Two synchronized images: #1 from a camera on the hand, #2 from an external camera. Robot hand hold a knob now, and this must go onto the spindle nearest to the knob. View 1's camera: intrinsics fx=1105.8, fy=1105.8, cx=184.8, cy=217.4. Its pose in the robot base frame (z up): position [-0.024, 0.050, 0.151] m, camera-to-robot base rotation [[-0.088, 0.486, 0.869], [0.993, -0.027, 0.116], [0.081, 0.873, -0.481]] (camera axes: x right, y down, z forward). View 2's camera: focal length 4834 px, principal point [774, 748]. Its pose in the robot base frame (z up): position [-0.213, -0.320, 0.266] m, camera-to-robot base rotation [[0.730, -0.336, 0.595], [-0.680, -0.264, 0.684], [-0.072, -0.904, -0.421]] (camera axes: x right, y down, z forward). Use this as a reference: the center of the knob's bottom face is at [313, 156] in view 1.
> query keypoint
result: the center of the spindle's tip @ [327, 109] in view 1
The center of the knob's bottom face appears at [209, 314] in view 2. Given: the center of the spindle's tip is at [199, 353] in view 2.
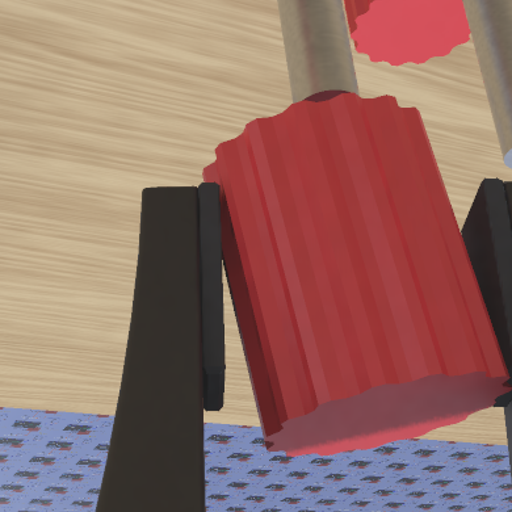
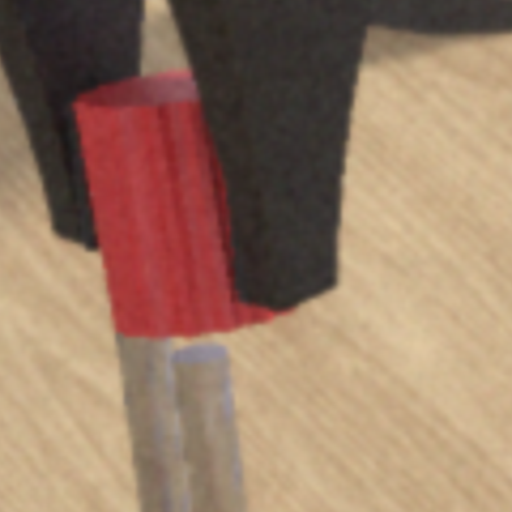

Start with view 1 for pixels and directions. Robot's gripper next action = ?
Swing the knob's tail end 6 degrees left and 4 degrees toward the camera, pivoting on its leading end. Move the knob 2.0 mm right. Then guide it straight on.
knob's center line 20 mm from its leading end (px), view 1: [374, 370]
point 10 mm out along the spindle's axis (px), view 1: [344, 206]
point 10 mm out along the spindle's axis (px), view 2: [187, 262]
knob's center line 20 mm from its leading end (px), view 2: [178, 124]
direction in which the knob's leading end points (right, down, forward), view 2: [0.12, 0.94, 0.31]
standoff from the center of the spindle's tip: 4.5 mm
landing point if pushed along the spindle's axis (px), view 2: [215, 355]
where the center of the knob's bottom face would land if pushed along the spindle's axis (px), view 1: [306, 113]
